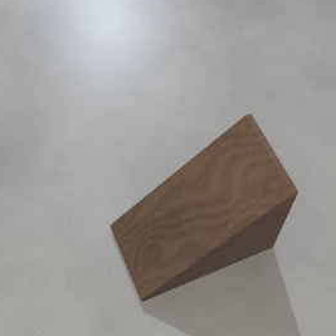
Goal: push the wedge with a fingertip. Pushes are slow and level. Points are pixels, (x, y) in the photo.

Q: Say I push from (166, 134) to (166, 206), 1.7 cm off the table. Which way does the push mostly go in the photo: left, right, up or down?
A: down

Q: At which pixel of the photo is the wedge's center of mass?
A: (213, 212)

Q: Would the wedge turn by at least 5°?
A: Yes
